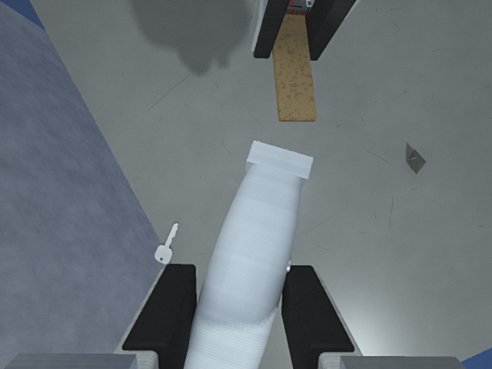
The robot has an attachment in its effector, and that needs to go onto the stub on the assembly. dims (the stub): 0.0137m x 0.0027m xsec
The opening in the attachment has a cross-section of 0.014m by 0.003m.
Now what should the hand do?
Swing the attachment's rear end 19 deg to the right and 10 deg away from the viewer, pivoting on its leading end. Turn it 7 deg clockwise, as seen from its rear end. Move the attachment 7 mm to the right and 3 mm away from the viewer. Then slide it straight on.

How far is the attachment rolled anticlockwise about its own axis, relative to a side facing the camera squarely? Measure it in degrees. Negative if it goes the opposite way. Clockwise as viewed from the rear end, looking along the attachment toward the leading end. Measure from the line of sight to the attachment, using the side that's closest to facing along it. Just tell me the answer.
-2

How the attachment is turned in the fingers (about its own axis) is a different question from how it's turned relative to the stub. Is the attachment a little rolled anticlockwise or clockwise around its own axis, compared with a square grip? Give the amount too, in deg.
Clockwise, 1 deg

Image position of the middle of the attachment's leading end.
[281, 154]

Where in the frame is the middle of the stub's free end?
[298, 121]

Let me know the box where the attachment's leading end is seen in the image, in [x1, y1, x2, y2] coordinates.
[251, 139, 314, 168]

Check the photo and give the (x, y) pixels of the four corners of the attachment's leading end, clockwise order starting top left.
[253, 139], [314, 157], [307, 168], [251, 151]

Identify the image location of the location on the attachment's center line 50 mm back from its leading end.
[237, 304]

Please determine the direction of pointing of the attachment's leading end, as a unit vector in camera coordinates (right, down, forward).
[0.30, -0.91, 0.30]

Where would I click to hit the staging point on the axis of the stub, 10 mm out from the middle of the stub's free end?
[300, 147]

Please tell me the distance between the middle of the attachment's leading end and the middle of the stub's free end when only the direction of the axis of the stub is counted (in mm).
13 mm

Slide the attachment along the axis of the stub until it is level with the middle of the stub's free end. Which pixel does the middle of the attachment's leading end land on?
[278, 120]

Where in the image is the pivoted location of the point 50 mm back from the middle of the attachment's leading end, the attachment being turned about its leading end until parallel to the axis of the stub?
[295, 309]
